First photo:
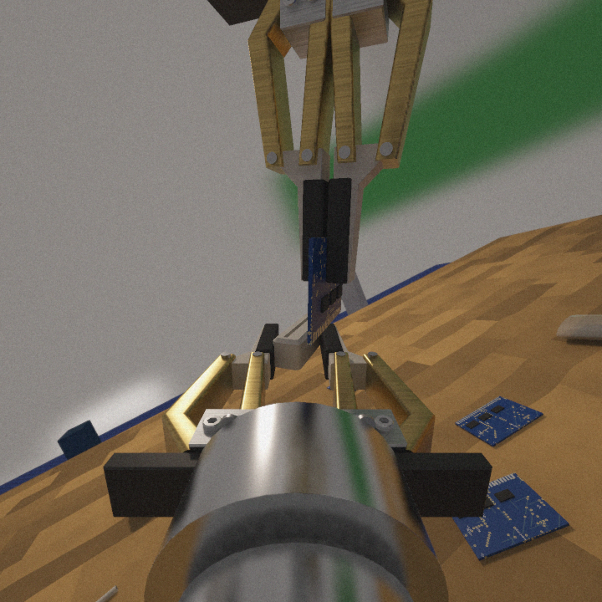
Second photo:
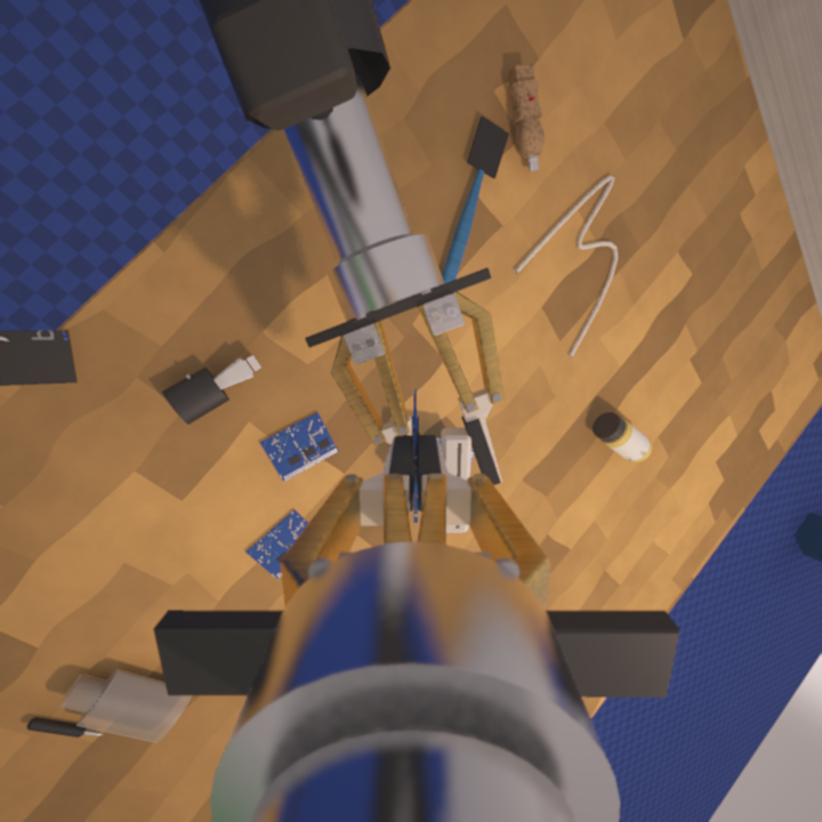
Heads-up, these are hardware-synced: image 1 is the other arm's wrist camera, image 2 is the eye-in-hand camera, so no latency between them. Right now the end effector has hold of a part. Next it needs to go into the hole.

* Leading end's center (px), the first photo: (326, 325)
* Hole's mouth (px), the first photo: (302, 323)
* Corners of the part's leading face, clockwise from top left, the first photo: (337, 311), (340, 312), (311, 345), (307, 344)
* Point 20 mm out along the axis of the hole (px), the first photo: (302, 290)
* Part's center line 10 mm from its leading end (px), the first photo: (327, 304)
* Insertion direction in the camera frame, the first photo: [-0.01, 0.97, 0.23]
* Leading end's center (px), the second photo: (415, 436)
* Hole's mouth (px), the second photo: (458, 487)
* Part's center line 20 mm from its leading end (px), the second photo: (415, 450)
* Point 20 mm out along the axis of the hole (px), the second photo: (462, 504)
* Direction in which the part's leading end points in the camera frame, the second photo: [0.01, -0.27, 0.96]
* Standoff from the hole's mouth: 11.7 mm
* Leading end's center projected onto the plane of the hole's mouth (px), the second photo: (415, 429)
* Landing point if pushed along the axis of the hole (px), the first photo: (326, 349)
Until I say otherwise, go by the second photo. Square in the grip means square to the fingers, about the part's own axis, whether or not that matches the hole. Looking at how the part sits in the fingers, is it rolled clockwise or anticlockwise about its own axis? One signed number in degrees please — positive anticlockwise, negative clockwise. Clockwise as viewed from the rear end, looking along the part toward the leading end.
0
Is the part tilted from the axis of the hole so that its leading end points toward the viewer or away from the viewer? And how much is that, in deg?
0°
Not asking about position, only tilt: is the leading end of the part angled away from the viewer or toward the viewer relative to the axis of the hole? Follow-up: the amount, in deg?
0°
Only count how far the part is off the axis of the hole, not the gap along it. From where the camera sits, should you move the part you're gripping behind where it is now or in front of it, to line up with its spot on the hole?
Behind
